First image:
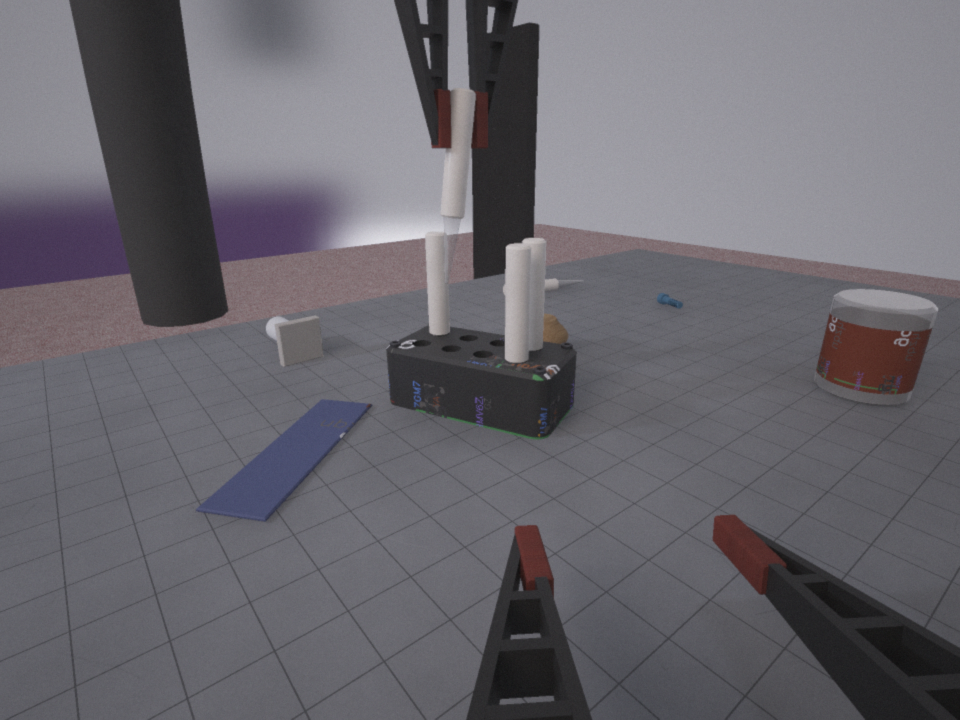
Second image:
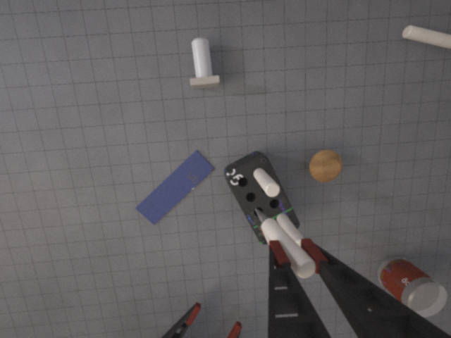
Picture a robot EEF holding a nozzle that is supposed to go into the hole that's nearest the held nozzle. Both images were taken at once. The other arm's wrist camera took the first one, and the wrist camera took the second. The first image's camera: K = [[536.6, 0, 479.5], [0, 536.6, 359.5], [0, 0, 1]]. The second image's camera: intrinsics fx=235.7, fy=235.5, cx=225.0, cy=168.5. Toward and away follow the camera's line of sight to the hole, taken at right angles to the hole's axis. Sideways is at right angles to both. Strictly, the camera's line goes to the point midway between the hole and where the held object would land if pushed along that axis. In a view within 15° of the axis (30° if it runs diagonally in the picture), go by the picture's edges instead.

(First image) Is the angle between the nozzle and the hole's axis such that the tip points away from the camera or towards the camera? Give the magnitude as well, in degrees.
4 degrees towards
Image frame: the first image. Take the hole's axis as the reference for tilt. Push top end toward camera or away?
toward
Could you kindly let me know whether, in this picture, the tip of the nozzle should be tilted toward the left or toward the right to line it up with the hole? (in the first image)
The tip should be tilted toward the right.
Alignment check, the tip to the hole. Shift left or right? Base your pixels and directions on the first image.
Right
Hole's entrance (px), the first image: [451, 348]
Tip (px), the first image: [446, 283]
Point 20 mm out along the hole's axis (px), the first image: [450, 310]
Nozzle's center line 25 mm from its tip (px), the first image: [451, 230]
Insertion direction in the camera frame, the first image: [0.01, 0.93, 0.36]
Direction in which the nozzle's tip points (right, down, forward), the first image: [-0.10, 0.95, 0.29]
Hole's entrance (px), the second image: [250, 197]
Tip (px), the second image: [255, 209]
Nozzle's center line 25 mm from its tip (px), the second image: [266, 221]
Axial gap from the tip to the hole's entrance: 33.8 mm
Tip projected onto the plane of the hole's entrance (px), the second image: [249, 196]
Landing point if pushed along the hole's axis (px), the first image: [448, 348]
